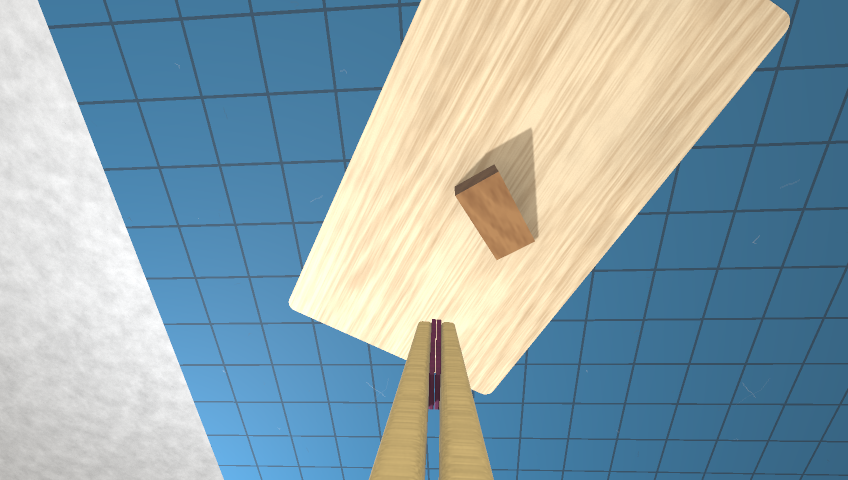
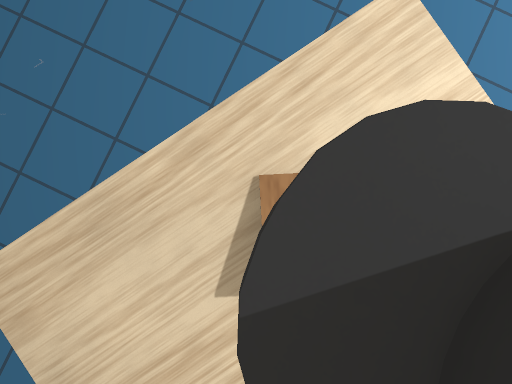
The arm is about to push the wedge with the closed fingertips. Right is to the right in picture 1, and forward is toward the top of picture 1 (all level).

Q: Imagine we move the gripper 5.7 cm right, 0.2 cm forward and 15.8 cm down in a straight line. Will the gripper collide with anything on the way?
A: Yes
